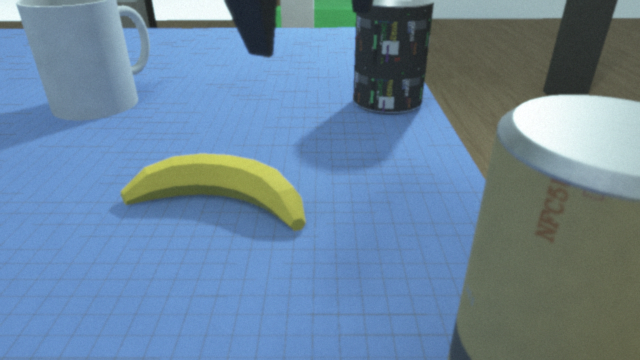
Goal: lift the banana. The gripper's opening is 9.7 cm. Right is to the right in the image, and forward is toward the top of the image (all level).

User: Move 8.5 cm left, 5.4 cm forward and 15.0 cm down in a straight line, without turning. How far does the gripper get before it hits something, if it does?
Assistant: About 15.7 cm
